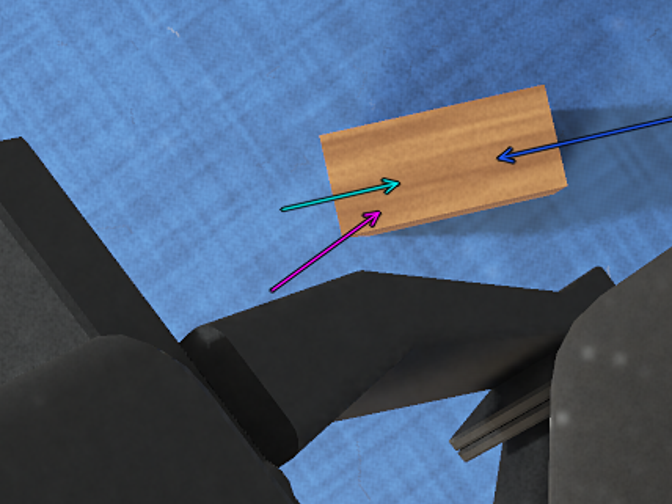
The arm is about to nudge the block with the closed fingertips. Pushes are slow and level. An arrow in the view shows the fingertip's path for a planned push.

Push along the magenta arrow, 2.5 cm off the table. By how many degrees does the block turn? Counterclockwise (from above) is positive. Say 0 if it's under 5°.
0
